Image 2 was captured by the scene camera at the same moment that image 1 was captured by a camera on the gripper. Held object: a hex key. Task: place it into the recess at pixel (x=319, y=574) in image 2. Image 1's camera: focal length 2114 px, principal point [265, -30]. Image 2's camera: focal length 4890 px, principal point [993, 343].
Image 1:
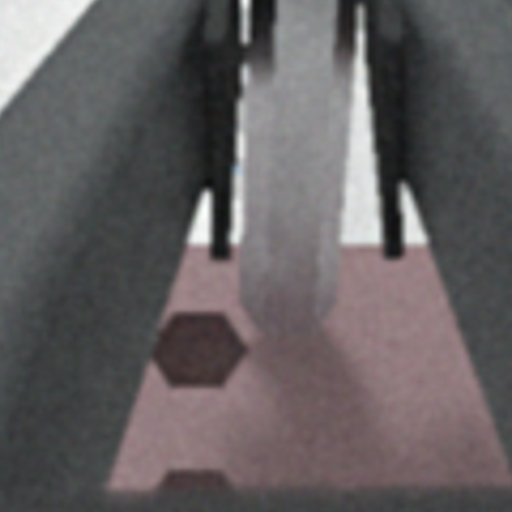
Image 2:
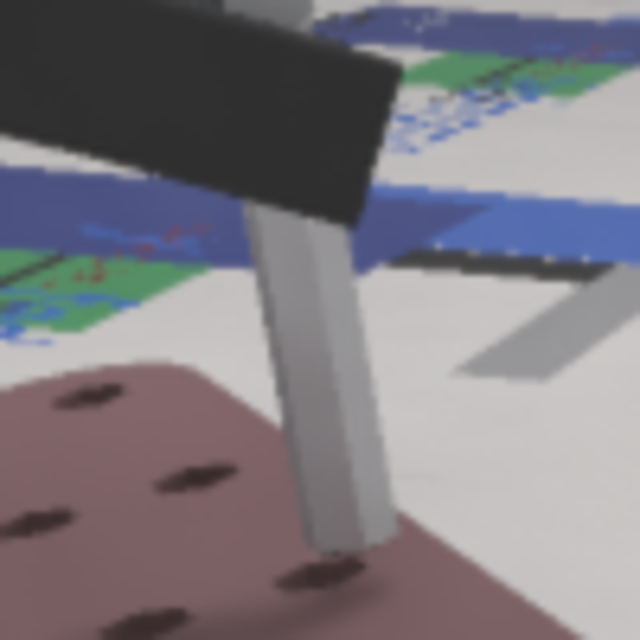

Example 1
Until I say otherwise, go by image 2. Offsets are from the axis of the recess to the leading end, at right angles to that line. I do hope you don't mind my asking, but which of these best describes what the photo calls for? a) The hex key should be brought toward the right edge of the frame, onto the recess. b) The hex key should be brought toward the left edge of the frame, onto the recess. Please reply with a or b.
b
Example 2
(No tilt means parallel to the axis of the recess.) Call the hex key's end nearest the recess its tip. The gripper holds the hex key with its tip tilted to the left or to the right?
The tip is tilted to the left.
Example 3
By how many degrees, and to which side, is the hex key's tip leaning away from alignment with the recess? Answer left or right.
2 degrees, left
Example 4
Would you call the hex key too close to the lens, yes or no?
Yes
